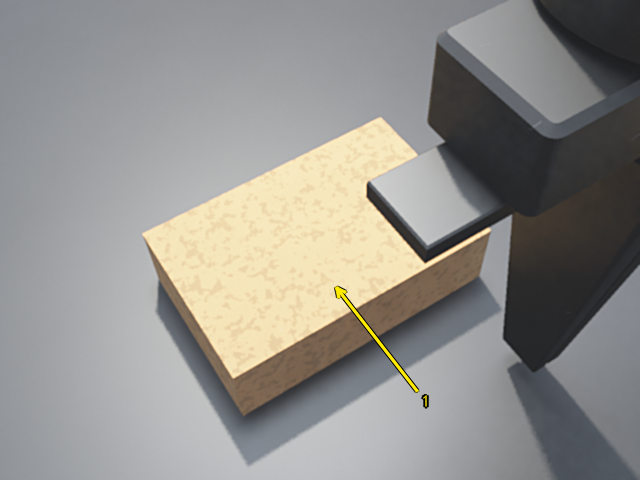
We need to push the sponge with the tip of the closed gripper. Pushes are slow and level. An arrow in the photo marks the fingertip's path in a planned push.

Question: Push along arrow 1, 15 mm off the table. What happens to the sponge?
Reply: It slides along with almost no turn.
